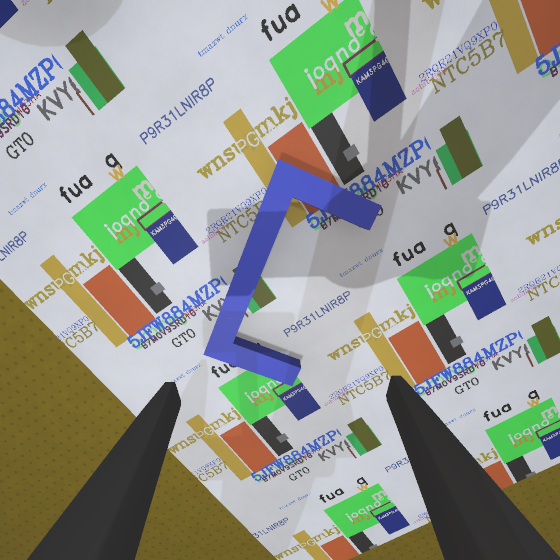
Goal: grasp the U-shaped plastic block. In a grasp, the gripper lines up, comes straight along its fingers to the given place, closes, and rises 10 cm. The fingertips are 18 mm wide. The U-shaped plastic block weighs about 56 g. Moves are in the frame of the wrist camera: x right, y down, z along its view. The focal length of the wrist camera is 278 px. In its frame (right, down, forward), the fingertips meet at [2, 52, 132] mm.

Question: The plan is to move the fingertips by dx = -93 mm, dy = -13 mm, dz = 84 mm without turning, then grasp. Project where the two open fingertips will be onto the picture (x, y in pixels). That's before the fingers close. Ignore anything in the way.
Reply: [98, 331] and [226, 328]

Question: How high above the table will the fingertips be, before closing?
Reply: 9 mm

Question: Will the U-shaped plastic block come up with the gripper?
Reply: No.

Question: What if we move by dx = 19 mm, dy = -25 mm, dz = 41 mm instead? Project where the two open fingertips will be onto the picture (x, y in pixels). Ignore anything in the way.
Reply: [231, 325] and [392, 320]
